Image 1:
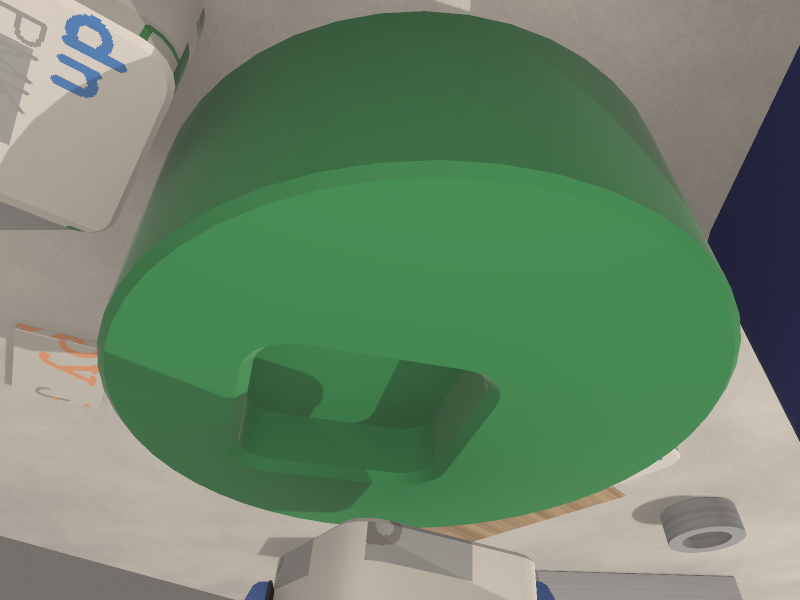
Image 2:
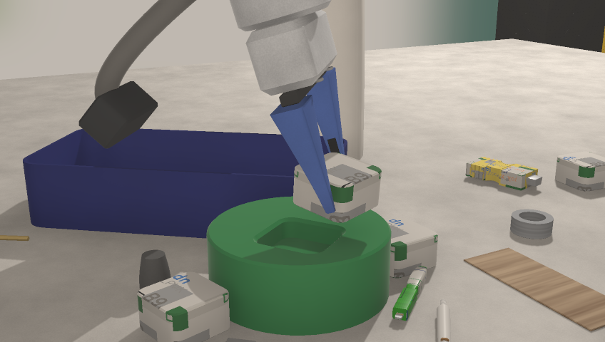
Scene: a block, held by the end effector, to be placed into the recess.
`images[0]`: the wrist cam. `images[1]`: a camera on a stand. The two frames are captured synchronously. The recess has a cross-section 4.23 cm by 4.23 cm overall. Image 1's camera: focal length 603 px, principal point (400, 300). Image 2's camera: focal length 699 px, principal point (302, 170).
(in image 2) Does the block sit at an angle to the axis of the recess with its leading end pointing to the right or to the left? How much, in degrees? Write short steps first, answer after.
Leading end at (335, 203)
20 mm back along its center line: (337, 172)
If it were straight, that would be at (336, 171)
The difference has a component of 1.8 px to the right
At about 1.7 px/mm, that's 1.8 / 1.7 = 1.1 mm
Its rear end leans asin(1.1 / 20) = 3° that way, so its leading end points to the left
=> 3 degrees left
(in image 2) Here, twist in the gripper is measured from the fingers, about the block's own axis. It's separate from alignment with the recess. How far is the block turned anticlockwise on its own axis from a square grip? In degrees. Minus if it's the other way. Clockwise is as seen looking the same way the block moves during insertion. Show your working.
Across its leading end, its midline runs from (311, 193) to (361, 214)
Square in the fingers, that would run from (304, 199) to (367, 207)
So it's rolled about 30° clockwise
=> -30
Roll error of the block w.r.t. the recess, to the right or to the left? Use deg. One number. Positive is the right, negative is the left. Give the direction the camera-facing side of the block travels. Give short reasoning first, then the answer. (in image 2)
Across its leading end, its midline runs from (311, 193) to (361, 214)
Matched to the recess, that would run from (307, 195) to (365, 211)
So it's rolled about 14° to the left
=> -14
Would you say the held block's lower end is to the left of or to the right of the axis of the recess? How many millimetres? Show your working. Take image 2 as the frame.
Leading end at (335, 203), recess at (300, 234)
Gap along the axis ≈ 18.1 mm
Pushed straight in, it lands at (335, 231)
Its miss has a component of 35.1 px to the right
Scale that way ≈ 1.66 px/mm
Offset = 35.1 / 1.66 = 21.1 mm
=> 21.1 mm right
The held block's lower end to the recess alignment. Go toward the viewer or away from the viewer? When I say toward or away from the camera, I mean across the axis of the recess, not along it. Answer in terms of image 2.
Toward
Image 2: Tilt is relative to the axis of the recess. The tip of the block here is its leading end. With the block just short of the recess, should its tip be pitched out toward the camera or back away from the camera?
Out toward the camera
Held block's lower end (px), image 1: (401, 558)
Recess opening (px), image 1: (355, 426)
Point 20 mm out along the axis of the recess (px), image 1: (352, 531)
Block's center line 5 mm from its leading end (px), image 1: (399, 586)
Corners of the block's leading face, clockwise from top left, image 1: (275, 559), (360, 513), (542, 558), (430, 591)
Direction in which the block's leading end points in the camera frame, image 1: [0.06, -0.79, 0.61]
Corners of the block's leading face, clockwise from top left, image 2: (290, 202), (331, 184), (380, 204), (340, 224)
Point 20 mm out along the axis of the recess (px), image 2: (300, 203)
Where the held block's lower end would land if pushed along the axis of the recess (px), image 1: (399, 472)
